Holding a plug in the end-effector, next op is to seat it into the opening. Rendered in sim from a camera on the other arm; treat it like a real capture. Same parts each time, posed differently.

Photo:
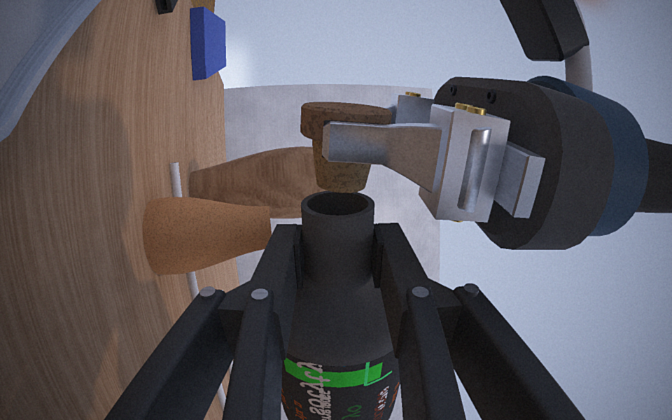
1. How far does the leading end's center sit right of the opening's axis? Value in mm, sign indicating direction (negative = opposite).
+1.2
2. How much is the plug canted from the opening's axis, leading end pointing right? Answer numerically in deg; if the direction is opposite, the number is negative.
-4
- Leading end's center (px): (341, 183)
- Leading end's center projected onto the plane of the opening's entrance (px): (341, 200)

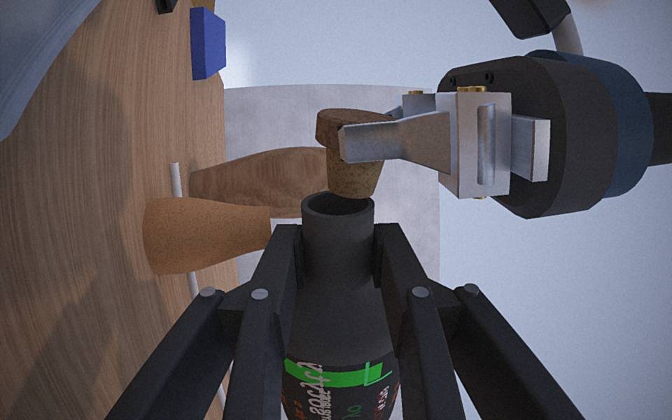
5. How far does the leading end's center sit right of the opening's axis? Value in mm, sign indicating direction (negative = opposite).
+5.1
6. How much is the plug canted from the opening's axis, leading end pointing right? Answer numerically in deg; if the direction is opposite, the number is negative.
-7
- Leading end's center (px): (351, 188)
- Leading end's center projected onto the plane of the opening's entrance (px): (350, 196)

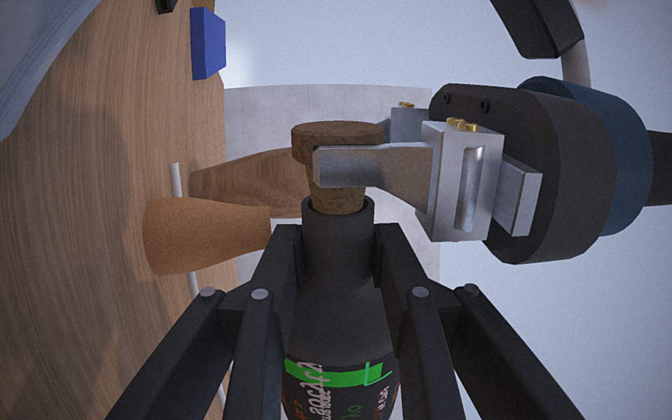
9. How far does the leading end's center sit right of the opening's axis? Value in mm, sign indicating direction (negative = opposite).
0.0
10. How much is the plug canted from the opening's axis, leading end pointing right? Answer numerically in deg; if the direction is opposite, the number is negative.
0
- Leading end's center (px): (337, 204)
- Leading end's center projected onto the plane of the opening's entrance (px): (337, 205)
